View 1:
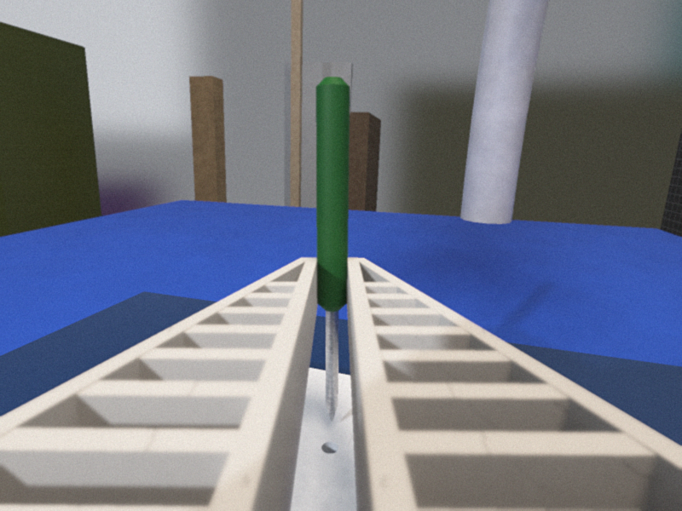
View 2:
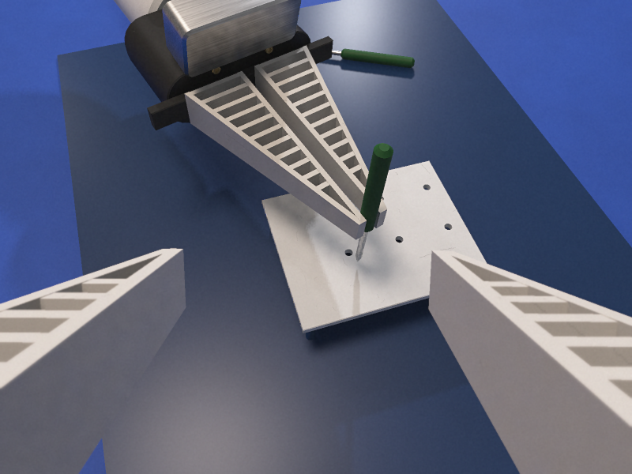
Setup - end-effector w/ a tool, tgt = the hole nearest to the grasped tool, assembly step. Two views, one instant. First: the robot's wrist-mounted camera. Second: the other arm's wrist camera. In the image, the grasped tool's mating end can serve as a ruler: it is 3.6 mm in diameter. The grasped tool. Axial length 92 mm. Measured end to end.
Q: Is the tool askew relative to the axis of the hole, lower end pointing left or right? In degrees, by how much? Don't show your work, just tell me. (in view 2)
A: left, 2.2°

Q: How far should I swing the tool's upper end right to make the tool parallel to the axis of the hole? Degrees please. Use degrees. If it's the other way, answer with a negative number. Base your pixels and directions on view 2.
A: -2.2

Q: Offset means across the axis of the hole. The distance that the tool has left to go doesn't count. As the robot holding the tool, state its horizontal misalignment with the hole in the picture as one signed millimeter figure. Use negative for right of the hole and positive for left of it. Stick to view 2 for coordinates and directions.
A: -5.5 mm

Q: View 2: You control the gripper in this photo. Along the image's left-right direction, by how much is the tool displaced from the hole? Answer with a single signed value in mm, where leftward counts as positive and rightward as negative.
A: -5.5 mm

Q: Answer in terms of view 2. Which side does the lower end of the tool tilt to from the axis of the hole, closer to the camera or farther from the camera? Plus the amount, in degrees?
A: farther, 0.2°

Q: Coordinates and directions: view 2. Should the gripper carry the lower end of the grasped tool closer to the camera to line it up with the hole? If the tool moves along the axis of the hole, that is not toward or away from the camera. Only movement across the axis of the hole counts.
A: no

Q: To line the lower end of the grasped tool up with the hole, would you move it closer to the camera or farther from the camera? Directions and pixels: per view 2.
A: farther

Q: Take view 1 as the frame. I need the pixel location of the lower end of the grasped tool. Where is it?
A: (331, 421)

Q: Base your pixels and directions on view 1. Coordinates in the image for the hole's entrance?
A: (329, 447)

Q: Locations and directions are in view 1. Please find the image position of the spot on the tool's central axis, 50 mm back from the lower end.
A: (332, 249)

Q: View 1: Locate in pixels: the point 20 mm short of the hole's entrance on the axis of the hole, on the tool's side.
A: (332, 380)

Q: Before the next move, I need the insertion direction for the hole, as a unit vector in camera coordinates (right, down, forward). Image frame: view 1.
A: [-0.03, 0.97, 0.23]

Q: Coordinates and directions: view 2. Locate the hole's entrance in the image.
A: (348, 252)

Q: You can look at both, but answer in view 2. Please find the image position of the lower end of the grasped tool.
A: (357, 261)

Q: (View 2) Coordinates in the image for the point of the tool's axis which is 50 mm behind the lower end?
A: (369, 208)

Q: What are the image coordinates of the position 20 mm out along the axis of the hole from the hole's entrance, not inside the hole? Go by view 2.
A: (351, 232)

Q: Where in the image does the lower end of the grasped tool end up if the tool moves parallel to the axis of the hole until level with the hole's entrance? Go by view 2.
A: (357, 263)

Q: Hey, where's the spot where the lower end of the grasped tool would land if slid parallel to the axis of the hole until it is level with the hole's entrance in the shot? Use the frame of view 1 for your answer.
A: (331, 427)
